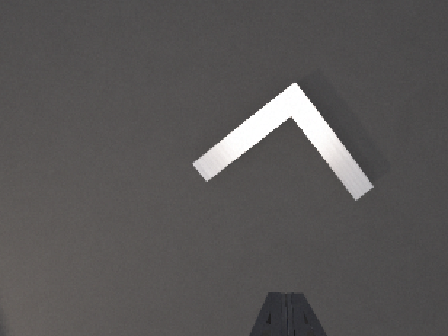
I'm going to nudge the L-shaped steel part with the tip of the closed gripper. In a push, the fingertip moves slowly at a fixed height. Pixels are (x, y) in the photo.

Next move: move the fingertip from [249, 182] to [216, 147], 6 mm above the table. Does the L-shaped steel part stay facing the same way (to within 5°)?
No
